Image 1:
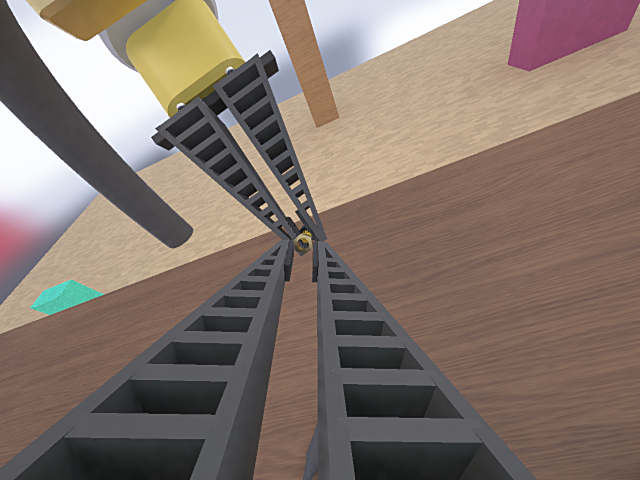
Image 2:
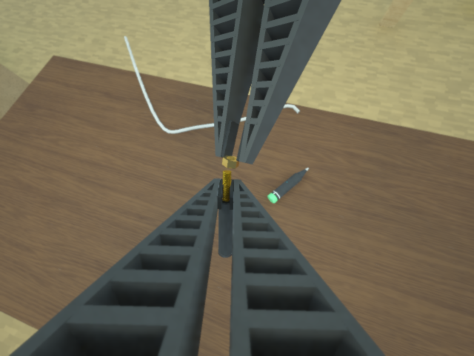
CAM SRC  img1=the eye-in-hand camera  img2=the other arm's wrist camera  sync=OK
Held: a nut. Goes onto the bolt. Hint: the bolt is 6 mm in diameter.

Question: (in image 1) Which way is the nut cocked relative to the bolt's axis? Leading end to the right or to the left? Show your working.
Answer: Leading end at (304, 242)
10 mm back along its center line: (301, 245)
If it were straight, that would be at (304, 245)
The difference has a component of 2.8 px to the left
At about 1.97 px/mm, that's 2.8 / 1.97 = 1.4 mm
Its back end leans asin(1.4 / 10) = 8° that way, so its leading end points to the right
Final answer: Right
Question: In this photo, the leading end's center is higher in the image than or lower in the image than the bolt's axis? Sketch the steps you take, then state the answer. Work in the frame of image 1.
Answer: Leading end at (304, 242), bolt at (306, 237)
Gap along the axis ≈ 3.5 mm
Pushed straight on, it lands at (304, 242)
Its miss has a component of 4.1 px toward the bottom of the picture
Scale that way ≈ 1.76 px/mm
Offset = 4.1 / 1.76 = 2.3 mm
Final answer: Lower
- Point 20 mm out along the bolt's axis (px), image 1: (305, 242)
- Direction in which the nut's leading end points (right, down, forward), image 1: [0.12, -0.11, 0.99]
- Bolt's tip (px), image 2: (227, 171)
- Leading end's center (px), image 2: (230, 165)
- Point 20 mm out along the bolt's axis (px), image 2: (227, 140)
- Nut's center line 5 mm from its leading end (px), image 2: (231, 158)
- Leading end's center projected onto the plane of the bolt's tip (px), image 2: (230, 170)
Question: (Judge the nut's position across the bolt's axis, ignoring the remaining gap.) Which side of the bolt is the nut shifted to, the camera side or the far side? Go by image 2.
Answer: The far side, 1.4 mm.
